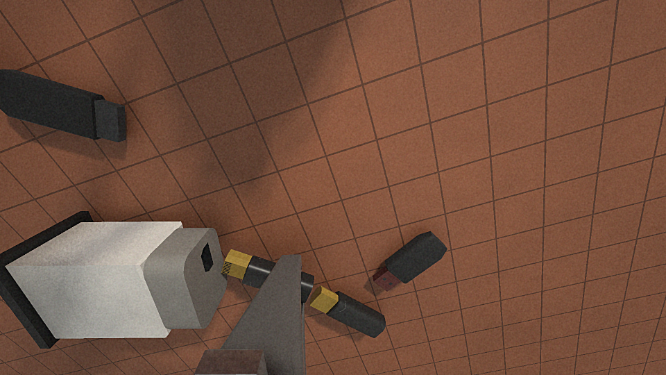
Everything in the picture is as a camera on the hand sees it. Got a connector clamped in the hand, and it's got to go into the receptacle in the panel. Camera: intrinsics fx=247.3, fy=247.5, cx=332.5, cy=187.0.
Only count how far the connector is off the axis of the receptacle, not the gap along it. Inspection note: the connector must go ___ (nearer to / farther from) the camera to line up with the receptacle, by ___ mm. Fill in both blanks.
Nearer to, 15 mm
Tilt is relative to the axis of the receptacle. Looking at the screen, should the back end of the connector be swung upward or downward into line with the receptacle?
upward
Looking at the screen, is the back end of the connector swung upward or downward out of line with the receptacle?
downward
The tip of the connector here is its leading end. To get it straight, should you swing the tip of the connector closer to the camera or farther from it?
farther
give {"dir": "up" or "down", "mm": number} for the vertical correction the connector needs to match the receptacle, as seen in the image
{"dir": "up", "mm": 2}
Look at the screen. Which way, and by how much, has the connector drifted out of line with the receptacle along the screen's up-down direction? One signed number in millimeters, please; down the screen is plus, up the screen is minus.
+2 mm
